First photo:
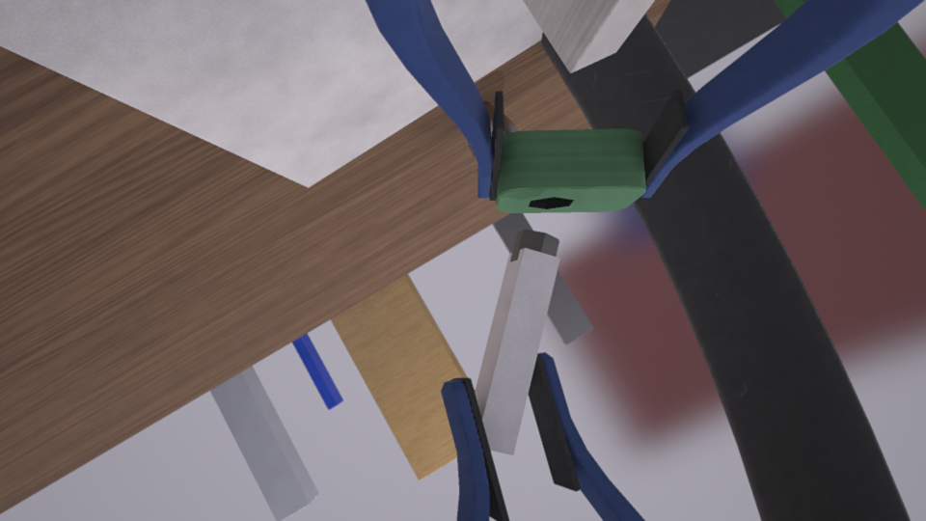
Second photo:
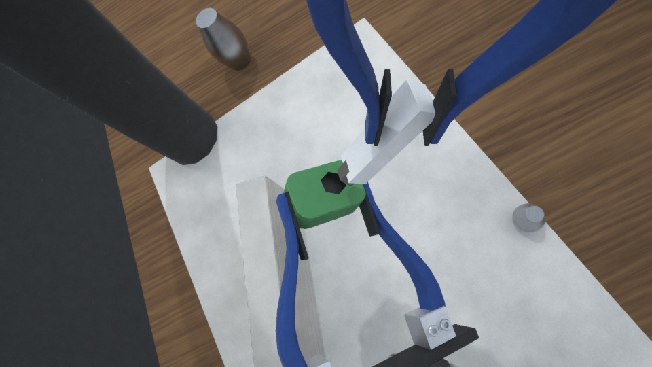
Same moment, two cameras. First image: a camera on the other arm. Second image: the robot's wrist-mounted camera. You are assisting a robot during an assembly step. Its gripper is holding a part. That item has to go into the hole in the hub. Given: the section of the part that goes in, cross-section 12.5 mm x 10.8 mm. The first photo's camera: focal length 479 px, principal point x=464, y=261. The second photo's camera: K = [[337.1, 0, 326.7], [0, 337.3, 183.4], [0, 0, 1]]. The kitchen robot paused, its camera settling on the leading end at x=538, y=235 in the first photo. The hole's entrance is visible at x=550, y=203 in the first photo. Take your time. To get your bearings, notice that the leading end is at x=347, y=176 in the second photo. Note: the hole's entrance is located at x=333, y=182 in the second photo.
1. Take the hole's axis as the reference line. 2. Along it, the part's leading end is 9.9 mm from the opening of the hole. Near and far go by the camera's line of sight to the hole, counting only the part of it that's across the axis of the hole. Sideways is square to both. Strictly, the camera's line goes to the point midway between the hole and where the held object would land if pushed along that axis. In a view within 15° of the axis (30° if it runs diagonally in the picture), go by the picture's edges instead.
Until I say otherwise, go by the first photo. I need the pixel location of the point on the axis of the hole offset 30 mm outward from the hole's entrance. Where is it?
x=554, y=307
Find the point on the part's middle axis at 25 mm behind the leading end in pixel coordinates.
x=517, y=321
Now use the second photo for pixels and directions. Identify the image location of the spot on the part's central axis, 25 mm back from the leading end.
x=374, y=147
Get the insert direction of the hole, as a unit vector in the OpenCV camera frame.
[-0.23, 0.45, 0.86]
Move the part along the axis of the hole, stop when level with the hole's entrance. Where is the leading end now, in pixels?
x=342, y=184
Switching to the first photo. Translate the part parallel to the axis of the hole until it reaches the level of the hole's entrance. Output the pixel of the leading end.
x=537, y=201
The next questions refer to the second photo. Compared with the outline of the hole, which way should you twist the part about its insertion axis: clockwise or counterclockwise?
Twist it counterclockwise.
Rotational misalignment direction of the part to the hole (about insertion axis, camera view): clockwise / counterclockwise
clockwise
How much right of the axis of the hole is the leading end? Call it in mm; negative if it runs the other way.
4.5
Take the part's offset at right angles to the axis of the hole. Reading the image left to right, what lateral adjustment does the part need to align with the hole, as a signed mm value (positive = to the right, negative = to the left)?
-4.5 mm
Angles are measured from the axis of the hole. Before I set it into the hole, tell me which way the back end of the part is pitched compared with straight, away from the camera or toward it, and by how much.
Away from the camera by 12°
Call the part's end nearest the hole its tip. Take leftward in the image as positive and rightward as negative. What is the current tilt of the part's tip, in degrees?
10°
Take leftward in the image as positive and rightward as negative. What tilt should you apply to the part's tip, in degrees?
-10°
